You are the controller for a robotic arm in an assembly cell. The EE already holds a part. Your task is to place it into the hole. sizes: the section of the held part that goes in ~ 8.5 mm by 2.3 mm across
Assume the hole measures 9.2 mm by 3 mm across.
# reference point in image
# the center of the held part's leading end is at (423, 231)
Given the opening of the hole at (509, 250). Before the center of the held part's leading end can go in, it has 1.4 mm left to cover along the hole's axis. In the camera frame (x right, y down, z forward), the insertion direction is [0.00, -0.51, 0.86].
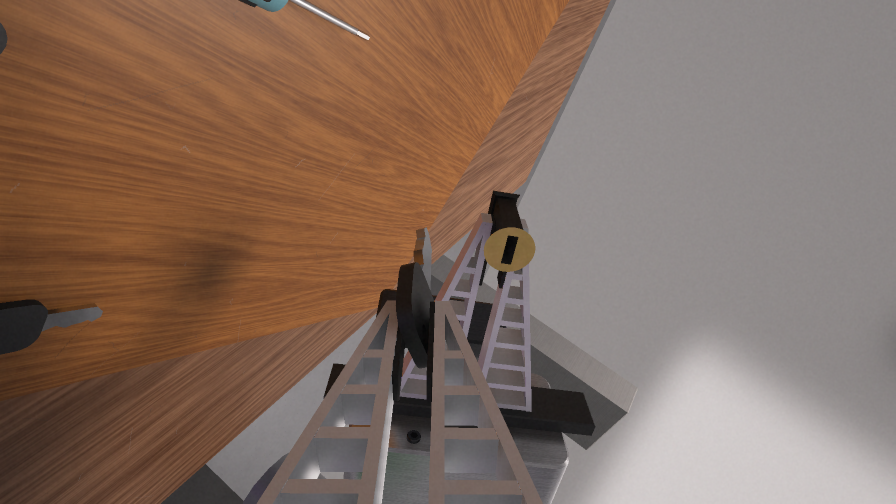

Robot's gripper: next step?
Swing the part's tail end 8.4° nearer to the camera, pivoting on its tip. Turn it 24.0° clockwise, as seen from its tail end. Move the part 23.2 mm to the right and 8.8 mm further from the camera. Then push it straight in.
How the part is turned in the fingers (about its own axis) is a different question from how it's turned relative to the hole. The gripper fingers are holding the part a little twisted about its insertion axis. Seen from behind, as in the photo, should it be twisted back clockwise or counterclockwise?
Clockwise
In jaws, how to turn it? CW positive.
+15.5°
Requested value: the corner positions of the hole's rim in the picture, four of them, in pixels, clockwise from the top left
(507, 235), (518, 236), (510, 264), (500, 263)
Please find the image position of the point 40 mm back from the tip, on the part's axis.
(416, 347)
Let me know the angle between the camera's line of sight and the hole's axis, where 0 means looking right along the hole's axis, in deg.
31.4°
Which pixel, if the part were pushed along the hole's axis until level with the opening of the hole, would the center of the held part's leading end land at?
(423, 229)
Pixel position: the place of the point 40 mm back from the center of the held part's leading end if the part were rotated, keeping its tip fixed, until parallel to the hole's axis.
(415, 326)
